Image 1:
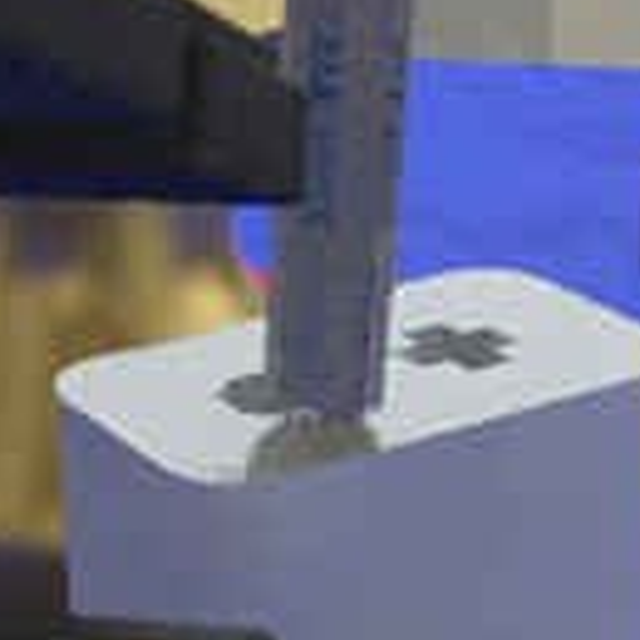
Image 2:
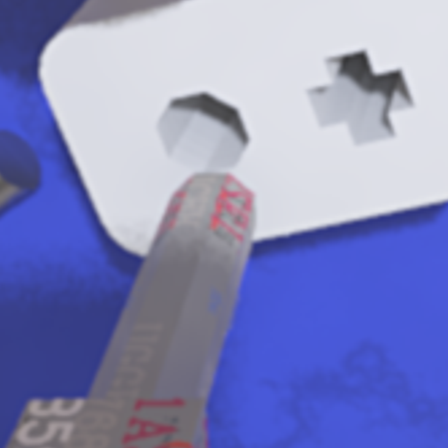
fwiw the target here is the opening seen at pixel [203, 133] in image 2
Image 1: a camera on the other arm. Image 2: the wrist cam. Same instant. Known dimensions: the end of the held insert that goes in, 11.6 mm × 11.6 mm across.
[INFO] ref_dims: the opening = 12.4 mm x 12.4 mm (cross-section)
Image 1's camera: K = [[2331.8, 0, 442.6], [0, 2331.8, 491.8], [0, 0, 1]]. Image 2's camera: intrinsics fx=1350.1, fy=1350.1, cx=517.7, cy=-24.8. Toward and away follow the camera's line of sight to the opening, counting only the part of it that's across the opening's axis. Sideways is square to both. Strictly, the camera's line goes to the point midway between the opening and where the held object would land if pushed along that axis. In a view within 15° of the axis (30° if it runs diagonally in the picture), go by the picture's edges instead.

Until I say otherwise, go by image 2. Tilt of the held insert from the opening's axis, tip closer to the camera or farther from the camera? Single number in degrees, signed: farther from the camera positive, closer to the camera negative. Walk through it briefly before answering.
If it were straight, the held insert would be seen about 35° from end-on
It's seen about 31° from end-on
Its rear end leans 35 - 31 = 4° closer to the camera, so its tip points farther from the camera
Answer: 4
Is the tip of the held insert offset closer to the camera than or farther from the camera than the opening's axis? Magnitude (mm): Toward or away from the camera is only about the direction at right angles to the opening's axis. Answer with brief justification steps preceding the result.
Image 2: tip at x=214, y=209, opening at x=203, y=133
Image 1: tip at x=322, y=401, opening at x=278, y=392
Let g be the gap along the axis, d the offset away from image 2's camera, and s the offset to the right in image 2
s ≈ 6.3 mm
In image 2 it looks 8.5 mm out along the axis: 0.54 g + 0.84 d - 0.03 s = 8.5
In image 1 it looks -1.0 mm out along the axis: 0.92 g - 0.38 d - 0.08 s = -1.0
Solving: g = 3.0 mm, d = 8.4 mm
Answer: Farther, 8.4 mm
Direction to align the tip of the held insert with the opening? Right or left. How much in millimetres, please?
Left, 6.3 mm
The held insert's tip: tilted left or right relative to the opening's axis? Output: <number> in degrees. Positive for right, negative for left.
-4
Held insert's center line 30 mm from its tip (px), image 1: x=342, y=109
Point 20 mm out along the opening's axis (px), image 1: x=274, y=211
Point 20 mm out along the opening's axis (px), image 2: x=160, y=210
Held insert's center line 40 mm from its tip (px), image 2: x=152, y=388
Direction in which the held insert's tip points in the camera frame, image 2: [-0.04, -0.34, 0.94]
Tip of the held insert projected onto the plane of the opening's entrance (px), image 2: x=219, y=198
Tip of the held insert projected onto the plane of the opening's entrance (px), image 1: x=322, y=428
